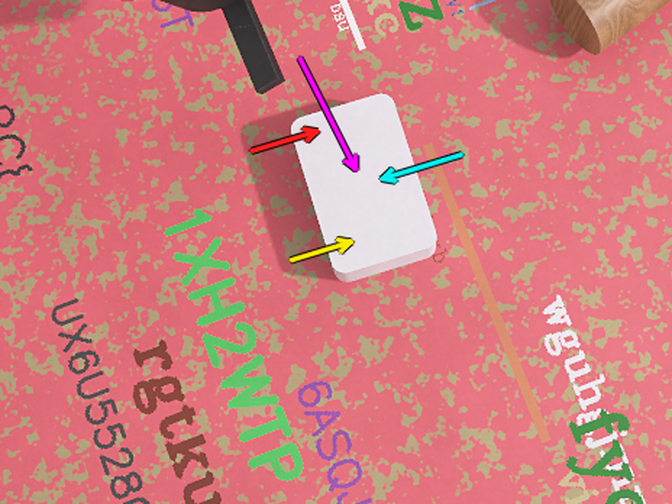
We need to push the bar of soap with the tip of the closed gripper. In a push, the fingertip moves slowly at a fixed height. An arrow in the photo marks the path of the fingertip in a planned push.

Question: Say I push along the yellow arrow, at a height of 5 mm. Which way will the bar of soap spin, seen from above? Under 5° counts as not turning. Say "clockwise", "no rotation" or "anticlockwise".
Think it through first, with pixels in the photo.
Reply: The push goes from (291, 260) to (350, 242).
In the photo, it goes mostly right.
The center of mass is at (364, 188).
The push's line passes below the center of mass.
Pushing right, below the center of mass, turns it counterclockwise.
Answer: anticlockwise
